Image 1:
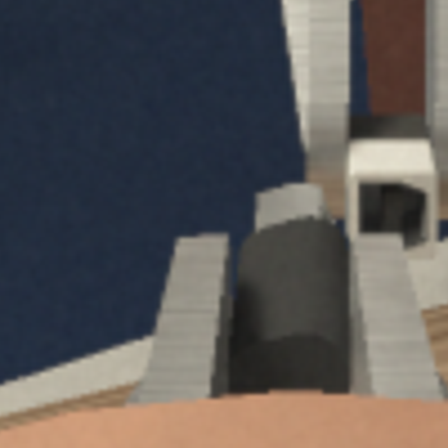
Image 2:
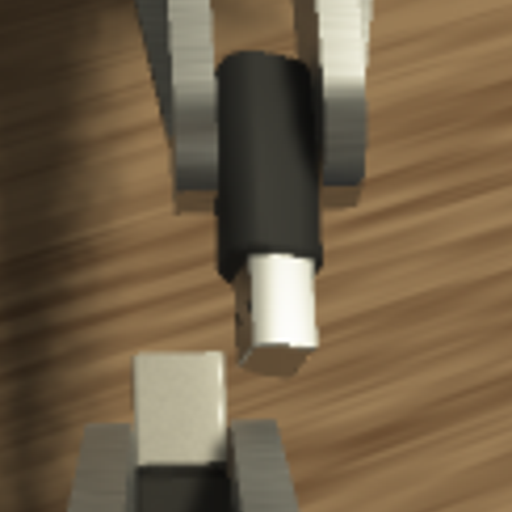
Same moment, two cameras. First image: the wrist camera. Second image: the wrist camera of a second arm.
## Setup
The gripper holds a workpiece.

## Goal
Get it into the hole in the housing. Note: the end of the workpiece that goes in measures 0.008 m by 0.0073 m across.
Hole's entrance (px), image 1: (393, 217)
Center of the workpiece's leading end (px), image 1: (298, 213)
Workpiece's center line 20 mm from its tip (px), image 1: (293, 291)
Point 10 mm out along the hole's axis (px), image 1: (397, 247)
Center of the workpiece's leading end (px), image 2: (274, 361)
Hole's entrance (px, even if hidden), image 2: (177, 371)
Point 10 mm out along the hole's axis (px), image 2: (173, 292)
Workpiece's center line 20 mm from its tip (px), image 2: (267, 212)
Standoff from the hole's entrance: 0.6 mm
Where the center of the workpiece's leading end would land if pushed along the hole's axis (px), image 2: (275, 366)
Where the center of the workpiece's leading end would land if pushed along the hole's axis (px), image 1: (298, 211)

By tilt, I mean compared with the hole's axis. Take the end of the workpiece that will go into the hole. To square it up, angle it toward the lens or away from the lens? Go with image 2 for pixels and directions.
Away from the lens

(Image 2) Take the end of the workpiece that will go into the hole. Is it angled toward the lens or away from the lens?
Toward the lens

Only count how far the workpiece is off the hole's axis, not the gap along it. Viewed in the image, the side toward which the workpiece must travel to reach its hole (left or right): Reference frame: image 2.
Left

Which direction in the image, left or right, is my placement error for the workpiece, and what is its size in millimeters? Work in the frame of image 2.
Right, 11.4 mm

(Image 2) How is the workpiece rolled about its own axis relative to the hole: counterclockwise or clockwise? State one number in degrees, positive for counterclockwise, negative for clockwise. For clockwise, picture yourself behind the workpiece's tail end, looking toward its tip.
18

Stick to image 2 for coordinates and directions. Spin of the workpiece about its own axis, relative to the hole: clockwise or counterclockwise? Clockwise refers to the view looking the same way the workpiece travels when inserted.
Counterclockwise

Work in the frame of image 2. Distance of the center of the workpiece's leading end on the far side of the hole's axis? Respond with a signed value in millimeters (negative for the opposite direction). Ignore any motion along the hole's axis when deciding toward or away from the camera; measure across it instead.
-0.1

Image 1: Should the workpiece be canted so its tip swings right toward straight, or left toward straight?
Left

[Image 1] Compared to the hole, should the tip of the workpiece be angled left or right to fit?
Left.
